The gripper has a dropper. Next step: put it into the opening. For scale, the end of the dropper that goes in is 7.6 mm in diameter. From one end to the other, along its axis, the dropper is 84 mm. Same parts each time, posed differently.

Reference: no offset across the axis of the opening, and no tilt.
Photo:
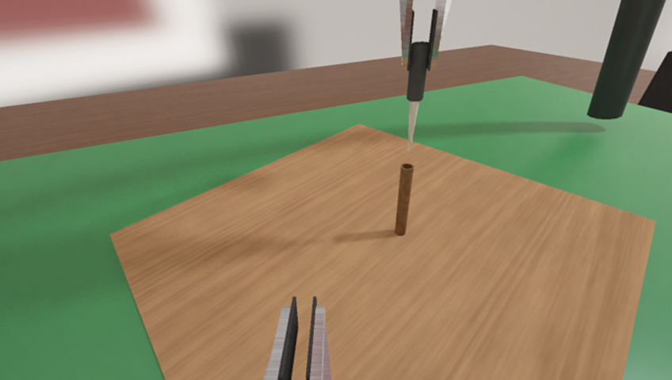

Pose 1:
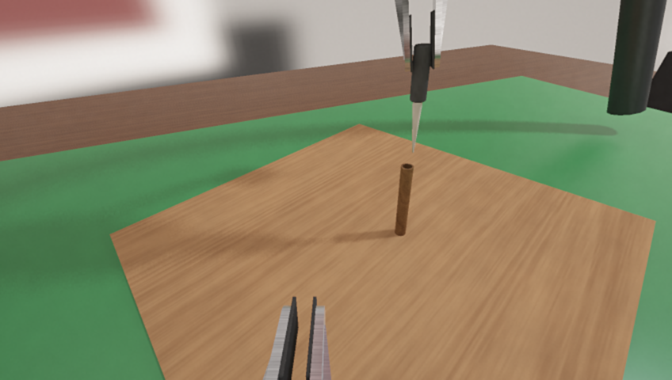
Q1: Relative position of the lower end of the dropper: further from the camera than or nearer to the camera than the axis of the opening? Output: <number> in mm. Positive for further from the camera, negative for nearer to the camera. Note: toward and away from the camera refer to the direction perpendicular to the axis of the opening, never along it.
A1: +1.4

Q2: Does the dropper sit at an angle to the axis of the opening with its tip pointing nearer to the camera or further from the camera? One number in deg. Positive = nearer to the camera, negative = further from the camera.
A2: 0

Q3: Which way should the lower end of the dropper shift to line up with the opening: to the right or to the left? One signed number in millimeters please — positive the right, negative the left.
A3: -3.3

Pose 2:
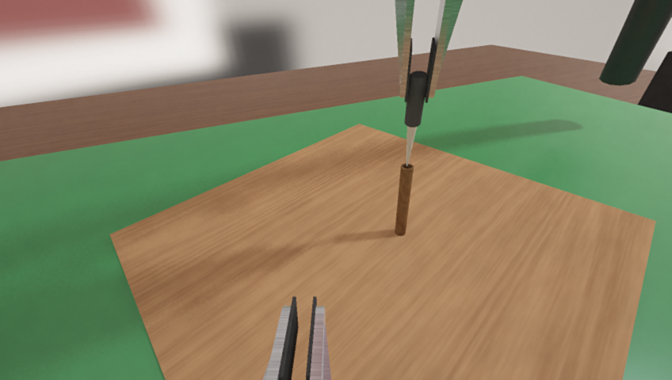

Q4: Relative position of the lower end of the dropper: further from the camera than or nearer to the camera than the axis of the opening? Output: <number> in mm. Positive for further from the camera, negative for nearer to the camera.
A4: +1.4

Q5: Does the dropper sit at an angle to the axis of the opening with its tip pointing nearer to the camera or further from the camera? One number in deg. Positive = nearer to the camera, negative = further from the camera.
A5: -13

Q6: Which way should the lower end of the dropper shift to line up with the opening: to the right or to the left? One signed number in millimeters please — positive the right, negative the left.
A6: +0.4

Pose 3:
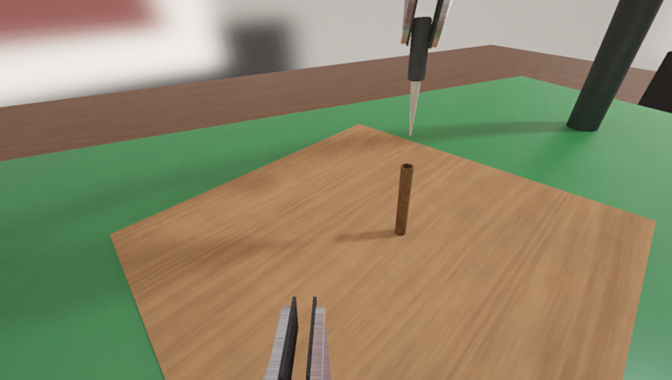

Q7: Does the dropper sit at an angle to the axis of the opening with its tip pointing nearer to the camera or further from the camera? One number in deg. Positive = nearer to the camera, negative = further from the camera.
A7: 0

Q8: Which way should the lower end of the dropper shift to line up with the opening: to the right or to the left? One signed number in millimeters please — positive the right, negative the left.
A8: +0.3

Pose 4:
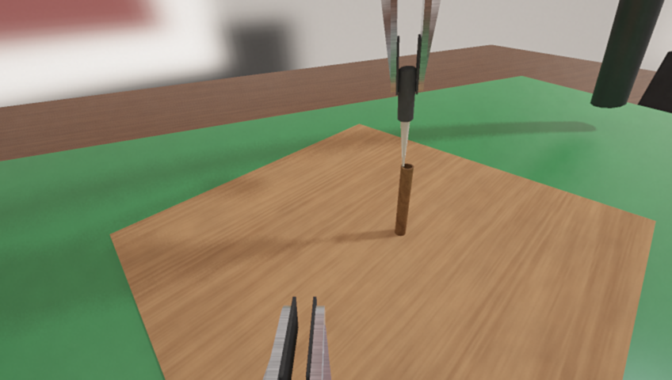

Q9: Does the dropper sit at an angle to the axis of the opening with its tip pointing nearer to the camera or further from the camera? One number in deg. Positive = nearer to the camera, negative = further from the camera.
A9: -4

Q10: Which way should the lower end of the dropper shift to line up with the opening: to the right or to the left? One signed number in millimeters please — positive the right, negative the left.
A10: +3.6

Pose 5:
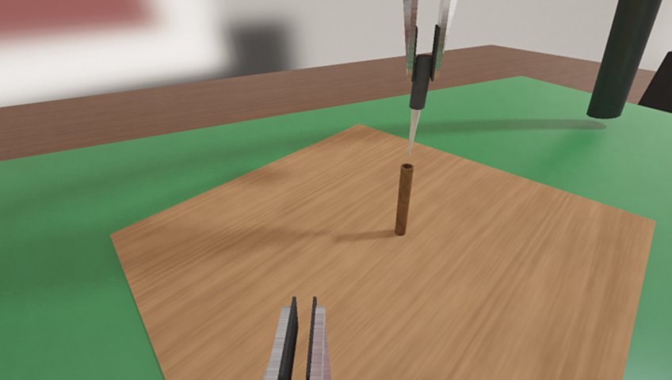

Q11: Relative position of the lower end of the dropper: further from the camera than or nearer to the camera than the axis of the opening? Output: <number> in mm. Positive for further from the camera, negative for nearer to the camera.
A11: +11.1

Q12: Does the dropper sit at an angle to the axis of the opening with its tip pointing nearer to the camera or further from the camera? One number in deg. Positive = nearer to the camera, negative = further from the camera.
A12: +1

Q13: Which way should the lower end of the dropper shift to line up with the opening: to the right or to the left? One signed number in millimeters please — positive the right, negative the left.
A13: -0.3
